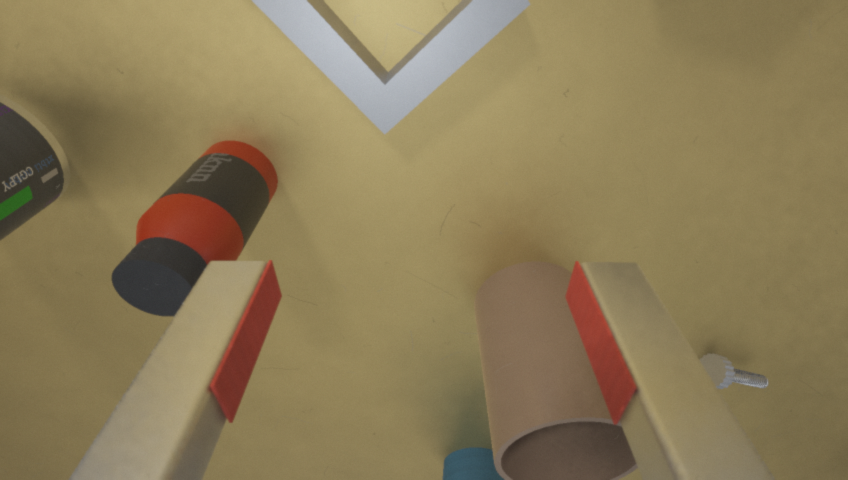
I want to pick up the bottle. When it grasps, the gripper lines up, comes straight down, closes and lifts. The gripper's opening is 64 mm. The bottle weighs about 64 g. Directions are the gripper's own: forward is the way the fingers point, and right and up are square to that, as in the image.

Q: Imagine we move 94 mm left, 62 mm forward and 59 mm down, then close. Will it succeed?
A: No

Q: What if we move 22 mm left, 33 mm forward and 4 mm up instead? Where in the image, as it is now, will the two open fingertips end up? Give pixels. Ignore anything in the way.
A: [227, 189] and [459, 190]

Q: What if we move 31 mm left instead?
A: [133, 277] and [426, 278]

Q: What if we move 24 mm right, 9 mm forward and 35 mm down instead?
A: [397, 348] and [621, 349]

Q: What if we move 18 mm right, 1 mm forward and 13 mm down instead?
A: [364, 316] and [631, 317]
